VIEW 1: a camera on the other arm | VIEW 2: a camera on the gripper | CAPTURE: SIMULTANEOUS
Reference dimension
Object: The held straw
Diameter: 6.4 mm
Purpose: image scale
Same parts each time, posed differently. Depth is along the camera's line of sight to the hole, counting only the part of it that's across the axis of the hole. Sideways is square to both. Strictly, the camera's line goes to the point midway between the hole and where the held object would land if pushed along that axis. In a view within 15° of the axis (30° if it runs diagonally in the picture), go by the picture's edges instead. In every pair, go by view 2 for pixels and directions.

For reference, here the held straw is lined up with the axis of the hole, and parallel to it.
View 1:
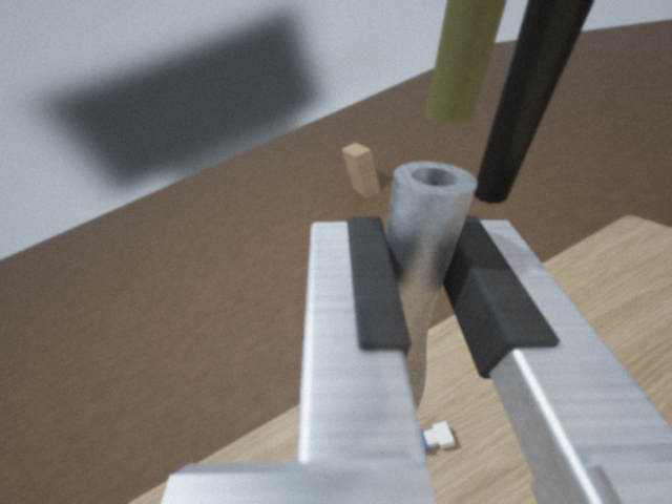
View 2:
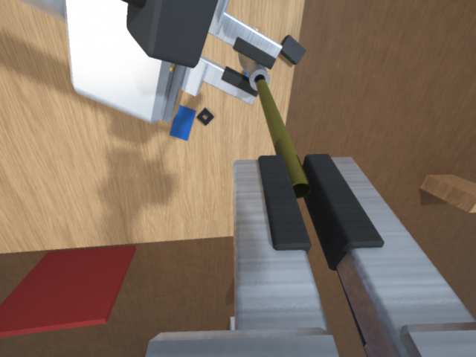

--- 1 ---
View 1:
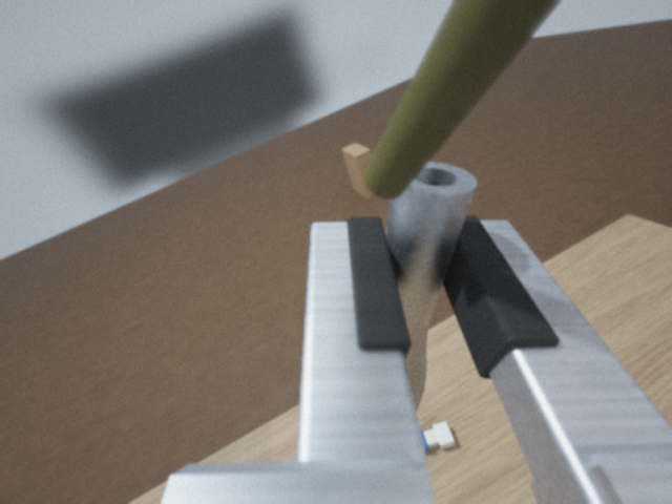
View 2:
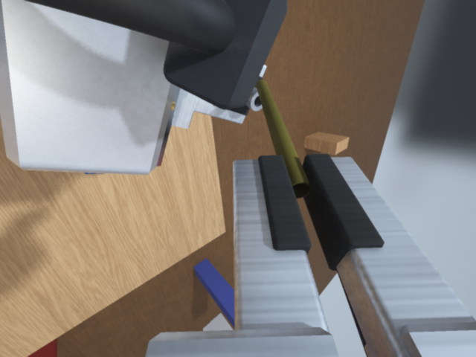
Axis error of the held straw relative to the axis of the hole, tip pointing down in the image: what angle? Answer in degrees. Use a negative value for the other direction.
-14

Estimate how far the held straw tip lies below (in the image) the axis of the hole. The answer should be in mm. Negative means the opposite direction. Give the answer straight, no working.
-8.8

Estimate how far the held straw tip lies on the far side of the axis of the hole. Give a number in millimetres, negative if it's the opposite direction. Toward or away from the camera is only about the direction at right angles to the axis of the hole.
-5.7
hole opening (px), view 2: (258, 101)
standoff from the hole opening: 1.8 mm

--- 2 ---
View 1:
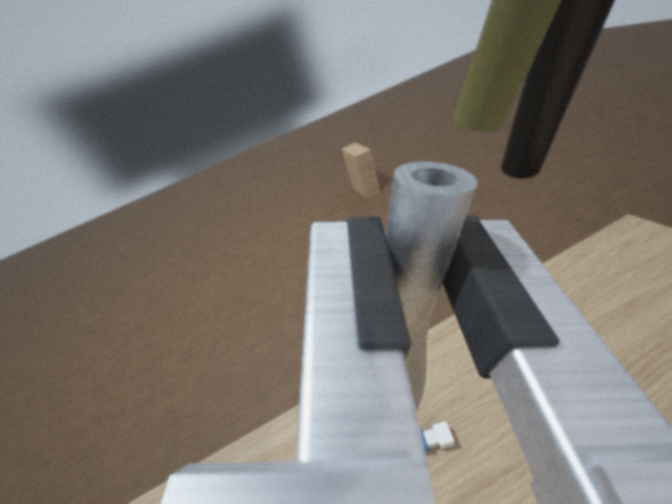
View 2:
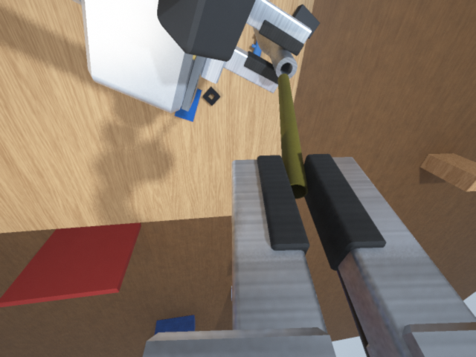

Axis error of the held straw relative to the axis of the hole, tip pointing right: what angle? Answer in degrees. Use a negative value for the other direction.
5

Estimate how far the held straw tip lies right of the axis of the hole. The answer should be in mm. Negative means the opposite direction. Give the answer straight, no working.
-3.9

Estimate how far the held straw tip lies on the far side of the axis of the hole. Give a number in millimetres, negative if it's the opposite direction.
0.3
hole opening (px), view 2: (286, 69)
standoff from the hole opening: 8.8 mm
